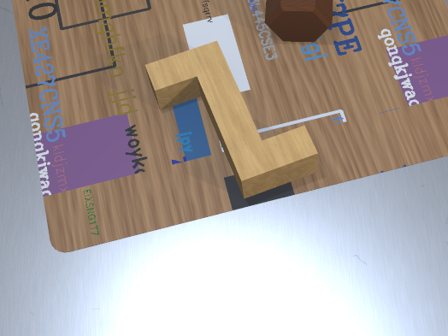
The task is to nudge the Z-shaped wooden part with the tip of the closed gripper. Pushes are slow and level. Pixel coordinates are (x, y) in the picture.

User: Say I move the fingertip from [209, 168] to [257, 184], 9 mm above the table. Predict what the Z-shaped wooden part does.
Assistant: It slides, and turns counterclockwise by about 10° (seen from above).
